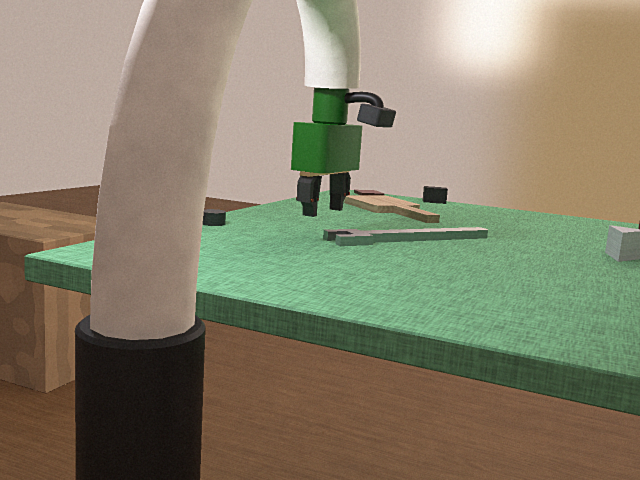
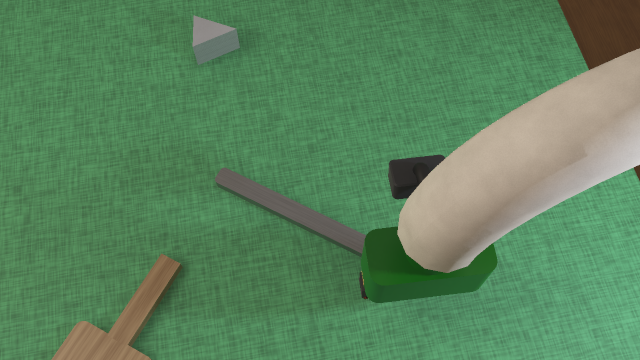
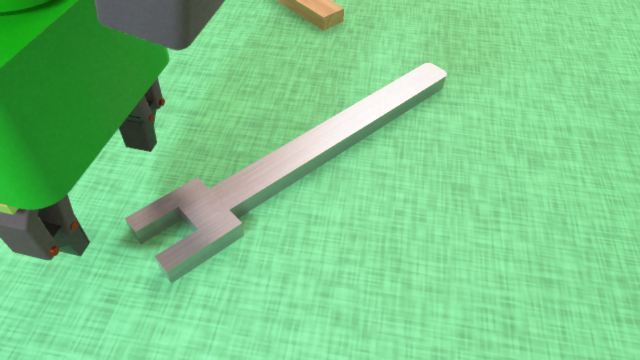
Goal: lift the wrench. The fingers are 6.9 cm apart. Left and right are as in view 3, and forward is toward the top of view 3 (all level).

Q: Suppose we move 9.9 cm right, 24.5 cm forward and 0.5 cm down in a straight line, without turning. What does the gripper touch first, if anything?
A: Nothing
